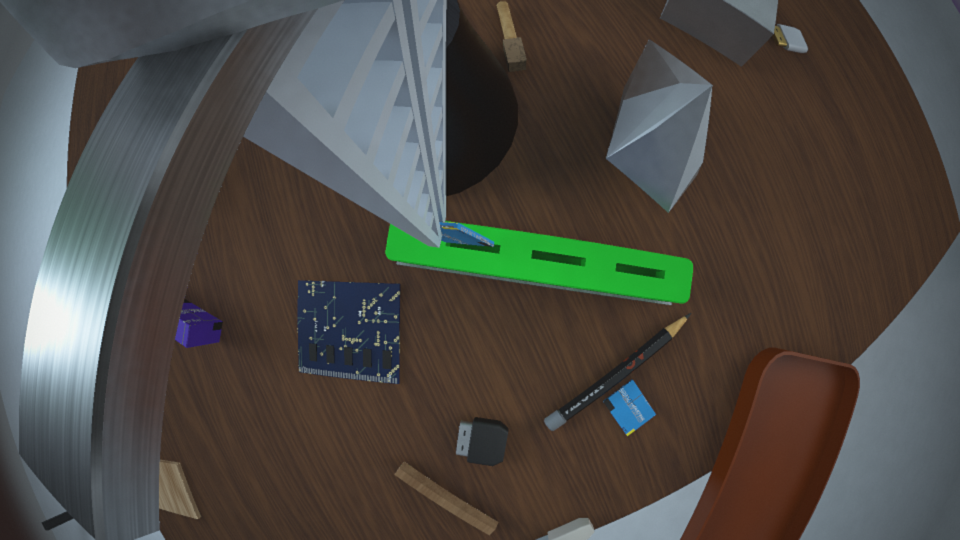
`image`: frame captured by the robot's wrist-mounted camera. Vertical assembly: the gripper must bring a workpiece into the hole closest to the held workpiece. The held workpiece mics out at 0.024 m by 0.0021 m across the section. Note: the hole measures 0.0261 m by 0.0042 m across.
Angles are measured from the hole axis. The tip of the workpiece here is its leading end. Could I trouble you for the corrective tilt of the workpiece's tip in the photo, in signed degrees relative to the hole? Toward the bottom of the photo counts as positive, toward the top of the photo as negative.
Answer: -6°

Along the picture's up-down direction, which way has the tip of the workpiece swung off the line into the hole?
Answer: Downward

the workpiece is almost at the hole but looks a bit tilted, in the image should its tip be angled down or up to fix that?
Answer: its tip should be angled up.

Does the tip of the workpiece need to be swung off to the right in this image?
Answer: No.

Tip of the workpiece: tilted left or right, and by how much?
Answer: Right by 20°

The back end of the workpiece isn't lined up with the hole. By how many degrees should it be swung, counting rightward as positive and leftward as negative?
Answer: +20°
